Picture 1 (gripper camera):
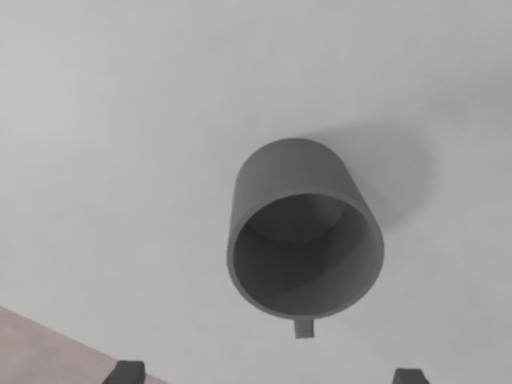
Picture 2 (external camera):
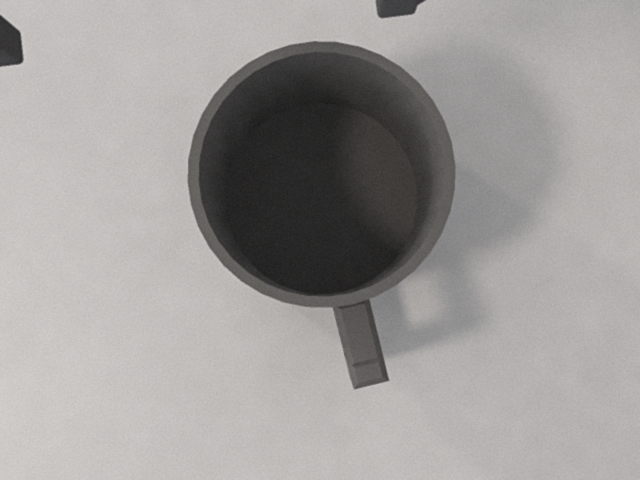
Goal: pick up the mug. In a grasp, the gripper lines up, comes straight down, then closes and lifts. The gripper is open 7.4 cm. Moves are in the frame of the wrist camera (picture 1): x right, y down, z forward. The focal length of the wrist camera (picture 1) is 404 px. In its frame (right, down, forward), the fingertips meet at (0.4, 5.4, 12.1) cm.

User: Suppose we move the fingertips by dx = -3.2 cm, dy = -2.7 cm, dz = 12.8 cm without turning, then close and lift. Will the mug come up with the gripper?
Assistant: Yes
